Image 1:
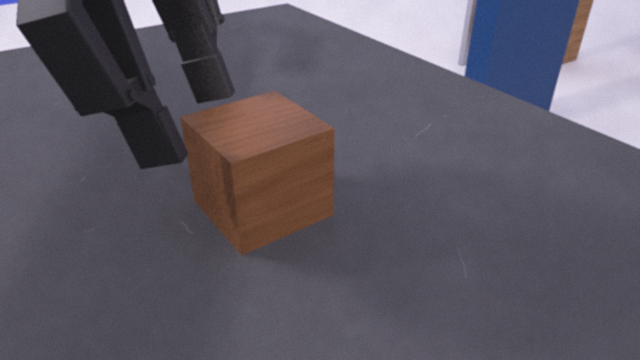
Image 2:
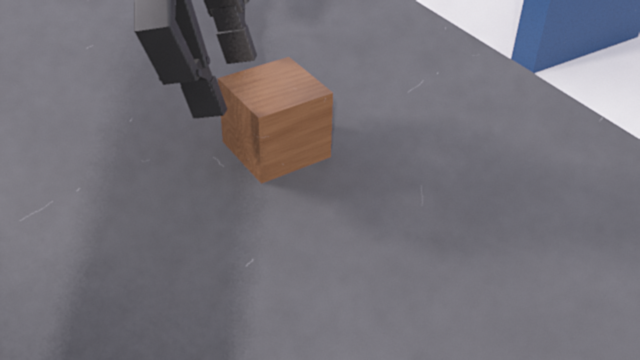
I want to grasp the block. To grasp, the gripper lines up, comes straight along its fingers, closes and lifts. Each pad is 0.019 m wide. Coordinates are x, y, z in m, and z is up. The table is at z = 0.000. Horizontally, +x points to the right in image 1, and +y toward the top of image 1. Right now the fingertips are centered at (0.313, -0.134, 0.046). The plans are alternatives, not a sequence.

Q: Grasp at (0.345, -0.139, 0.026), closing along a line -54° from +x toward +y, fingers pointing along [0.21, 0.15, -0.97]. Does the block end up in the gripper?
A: Yes

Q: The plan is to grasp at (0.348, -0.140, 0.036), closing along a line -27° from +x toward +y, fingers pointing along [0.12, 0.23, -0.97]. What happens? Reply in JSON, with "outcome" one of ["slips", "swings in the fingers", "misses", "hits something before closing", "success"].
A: {"outcome": "hits something before closing"}

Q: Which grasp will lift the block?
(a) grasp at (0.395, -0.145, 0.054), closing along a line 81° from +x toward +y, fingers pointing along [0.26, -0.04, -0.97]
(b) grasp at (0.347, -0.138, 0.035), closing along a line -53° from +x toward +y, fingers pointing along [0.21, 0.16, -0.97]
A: (b)

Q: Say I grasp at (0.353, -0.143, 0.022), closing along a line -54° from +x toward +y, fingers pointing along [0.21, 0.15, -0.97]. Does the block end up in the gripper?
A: No

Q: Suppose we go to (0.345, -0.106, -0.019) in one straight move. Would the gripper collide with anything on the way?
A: Yes

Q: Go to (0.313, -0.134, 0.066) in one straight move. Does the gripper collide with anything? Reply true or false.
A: false

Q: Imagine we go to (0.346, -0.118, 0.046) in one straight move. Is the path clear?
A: No.

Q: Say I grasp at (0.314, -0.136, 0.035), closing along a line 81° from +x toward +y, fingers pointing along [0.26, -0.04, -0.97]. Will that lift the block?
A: No.

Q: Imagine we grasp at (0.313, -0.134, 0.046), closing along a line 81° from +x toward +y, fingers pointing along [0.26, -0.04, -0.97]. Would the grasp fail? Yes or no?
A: Yes

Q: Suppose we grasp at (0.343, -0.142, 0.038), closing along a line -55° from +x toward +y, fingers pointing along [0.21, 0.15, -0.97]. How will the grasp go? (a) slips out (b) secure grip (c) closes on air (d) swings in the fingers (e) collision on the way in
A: b
